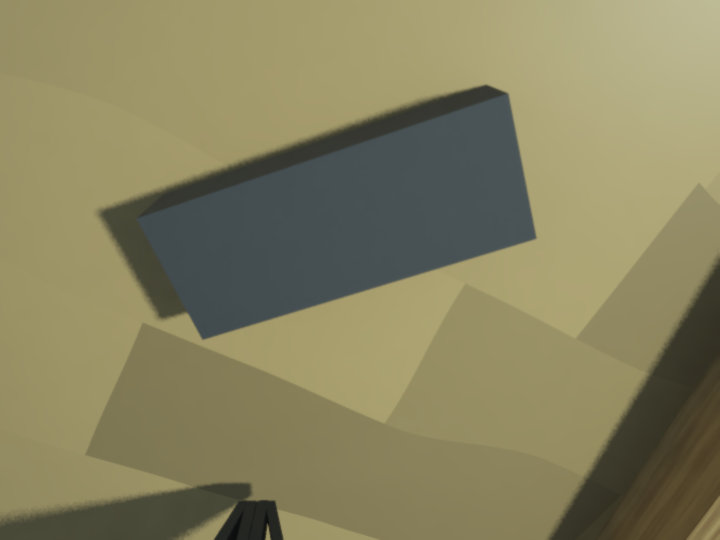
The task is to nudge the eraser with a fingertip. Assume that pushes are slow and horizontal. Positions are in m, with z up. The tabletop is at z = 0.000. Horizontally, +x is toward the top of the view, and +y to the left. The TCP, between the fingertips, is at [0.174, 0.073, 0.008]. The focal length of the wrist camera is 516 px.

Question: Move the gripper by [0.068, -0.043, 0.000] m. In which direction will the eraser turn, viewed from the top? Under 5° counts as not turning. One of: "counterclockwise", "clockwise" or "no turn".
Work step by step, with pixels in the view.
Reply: The push goes from [257, 507] to [477, 219].
In the view, it goes mostly up.
The center of mass is at [340, 215].
The push's line passes right of the center of mass.
Pushing up, right of the center of mass, turns it counterclockwise.
Answer: counterclockwise
